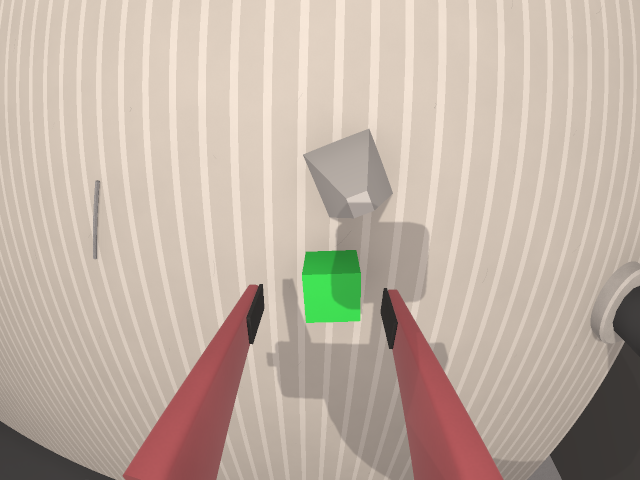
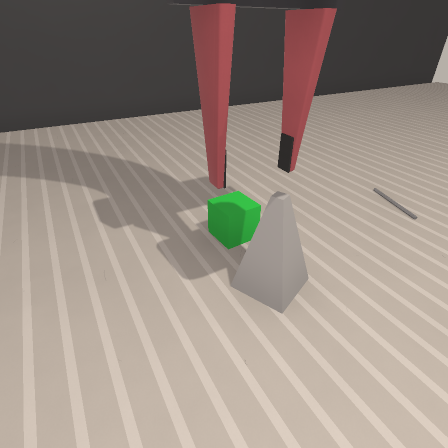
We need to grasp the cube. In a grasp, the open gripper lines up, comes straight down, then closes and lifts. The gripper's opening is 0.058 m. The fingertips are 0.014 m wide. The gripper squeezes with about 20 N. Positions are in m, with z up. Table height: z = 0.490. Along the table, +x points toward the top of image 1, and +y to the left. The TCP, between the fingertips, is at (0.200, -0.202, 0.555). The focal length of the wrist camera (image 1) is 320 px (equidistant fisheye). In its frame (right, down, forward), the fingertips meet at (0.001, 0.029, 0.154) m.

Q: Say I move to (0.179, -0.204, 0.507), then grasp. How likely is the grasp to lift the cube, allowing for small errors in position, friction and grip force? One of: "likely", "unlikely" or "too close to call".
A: likely

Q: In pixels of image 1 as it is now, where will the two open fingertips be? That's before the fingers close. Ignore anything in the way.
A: (283, 285) and (372, 288)

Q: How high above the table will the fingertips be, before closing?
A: 0.017 m

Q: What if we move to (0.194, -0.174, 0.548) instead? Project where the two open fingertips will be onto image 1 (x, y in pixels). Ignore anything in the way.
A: (217, 297) and (325, 303)

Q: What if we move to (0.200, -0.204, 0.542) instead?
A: (271, 283) and (381, 287)

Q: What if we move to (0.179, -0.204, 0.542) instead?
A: (274, 316) and (378, 319)

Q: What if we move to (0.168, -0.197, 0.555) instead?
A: (260, 346) and (367, 350)

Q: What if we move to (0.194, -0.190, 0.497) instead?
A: (263, 259) and (350, 262)

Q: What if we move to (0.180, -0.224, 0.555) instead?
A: (310, 330) and (419, 331)

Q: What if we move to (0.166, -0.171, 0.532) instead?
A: (227, 321) and (320, 327)
